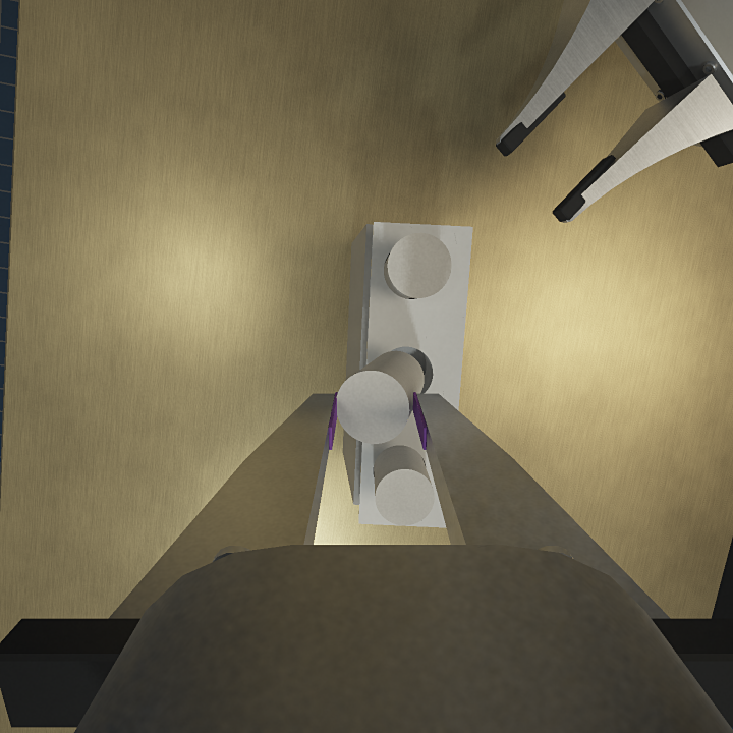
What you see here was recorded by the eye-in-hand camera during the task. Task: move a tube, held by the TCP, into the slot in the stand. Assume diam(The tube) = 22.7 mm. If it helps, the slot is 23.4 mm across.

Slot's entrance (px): (405, 373)
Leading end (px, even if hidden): (396, 378)
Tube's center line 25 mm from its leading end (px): (386, 390)
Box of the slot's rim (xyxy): [378, 346, 432, 400]
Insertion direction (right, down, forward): [0.00, -0.14, 0.99]
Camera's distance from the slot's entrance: 19.8 cm
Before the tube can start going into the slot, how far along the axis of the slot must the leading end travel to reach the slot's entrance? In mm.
Hard to tell from nearly end-on: probably 3 to 24 mm. A look from the side would help.
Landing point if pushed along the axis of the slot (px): (394, 374)
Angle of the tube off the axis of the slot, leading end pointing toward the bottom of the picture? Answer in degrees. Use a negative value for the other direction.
0
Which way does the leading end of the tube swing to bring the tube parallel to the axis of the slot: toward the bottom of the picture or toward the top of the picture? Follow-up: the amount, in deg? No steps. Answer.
0°
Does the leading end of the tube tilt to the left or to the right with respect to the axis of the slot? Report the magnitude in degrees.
12° right
